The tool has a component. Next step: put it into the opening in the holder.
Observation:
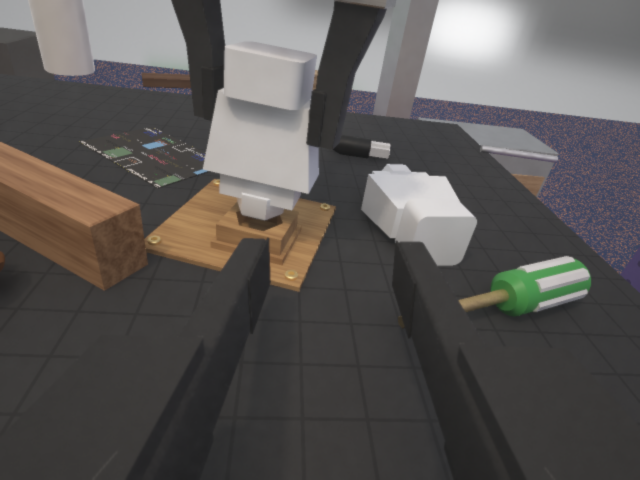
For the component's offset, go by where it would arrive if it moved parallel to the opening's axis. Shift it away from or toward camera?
Toward
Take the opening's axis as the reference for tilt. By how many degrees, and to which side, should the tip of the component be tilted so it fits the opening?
2° to the right
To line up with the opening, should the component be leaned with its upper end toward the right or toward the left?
Its upper end should be leaned toward the left.
